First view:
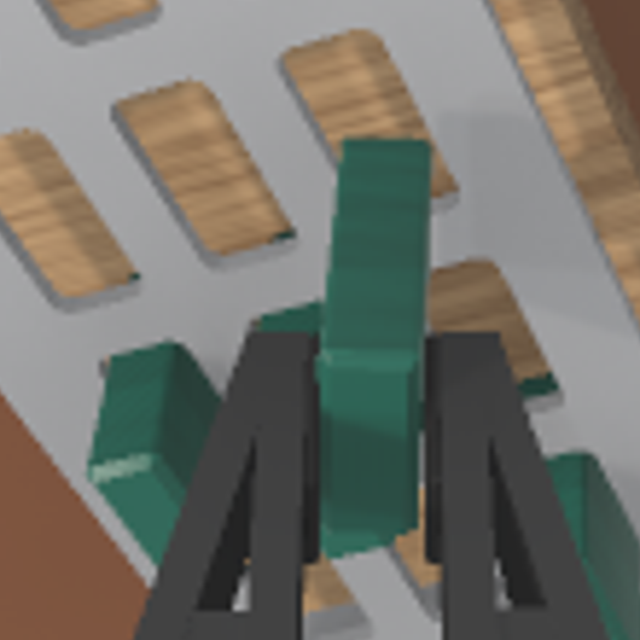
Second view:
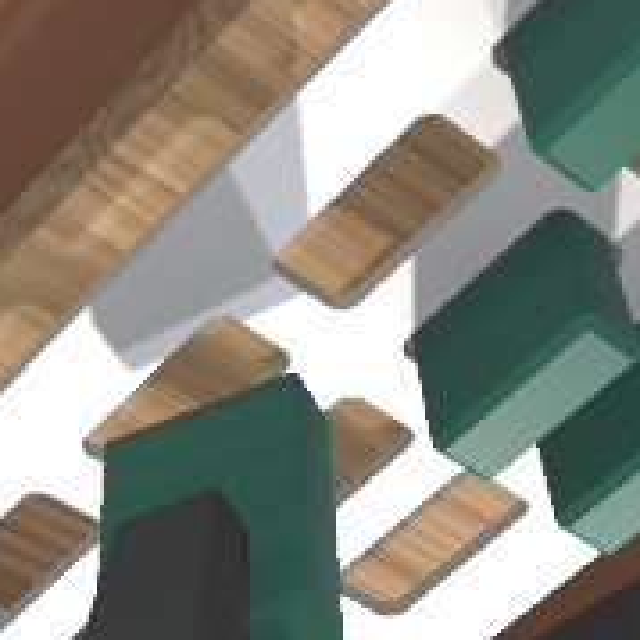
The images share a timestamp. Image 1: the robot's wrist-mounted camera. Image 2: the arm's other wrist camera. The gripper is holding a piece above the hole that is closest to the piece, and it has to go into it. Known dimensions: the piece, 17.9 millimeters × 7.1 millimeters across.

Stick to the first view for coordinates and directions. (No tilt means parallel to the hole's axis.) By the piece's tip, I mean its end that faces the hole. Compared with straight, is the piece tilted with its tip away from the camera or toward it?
It's tilted with its tip away from the camera.

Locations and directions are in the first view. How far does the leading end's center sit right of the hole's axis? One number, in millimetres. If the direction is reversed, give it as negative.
1.9

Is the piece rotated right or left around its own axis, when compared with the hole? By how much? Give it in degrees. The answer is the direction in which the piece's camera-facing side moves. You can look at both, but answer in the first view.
right, 23°

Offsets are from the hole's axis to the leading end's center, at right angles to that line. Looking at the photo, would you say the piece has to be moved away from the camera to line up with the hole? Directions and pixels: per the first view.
No

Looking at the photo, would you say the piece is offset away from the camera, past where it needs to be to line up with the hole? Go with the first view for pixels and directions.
Yes
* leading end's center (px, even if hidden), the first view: (386, 220)
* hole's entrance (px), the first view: (371, 132)
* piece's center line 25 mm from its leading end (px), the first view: (370, 445)
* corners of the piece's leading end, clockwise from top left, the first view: (352, 137), (421, 140), (417, 298), (353, 295)
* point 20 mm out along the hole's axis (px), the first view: (353, 304)
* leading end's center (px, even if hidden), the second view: (216, 428)
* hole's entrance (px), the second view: (185, 404)
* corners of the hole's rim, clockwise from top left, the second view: (73, 448), (218, 308), (299, 358), (154, 492)
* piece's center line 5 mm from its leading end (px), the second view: (216, 469)
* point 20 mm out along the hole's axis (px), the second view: (194, 570)
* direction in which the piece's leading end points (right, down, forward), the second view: [-0.06, -0.68, 0.73]
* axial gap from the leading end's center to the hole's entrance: 6.6 mm
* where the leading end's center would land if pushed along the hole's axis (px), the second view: (212, 376)
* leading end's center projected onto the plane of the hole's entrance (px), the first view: (391, 166)

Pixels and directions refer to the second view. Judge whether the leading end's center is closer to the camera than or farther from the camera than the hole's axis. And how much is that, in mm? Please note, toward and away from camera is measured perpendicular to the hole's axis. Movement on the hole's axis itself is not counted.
closer, 3.0 mm
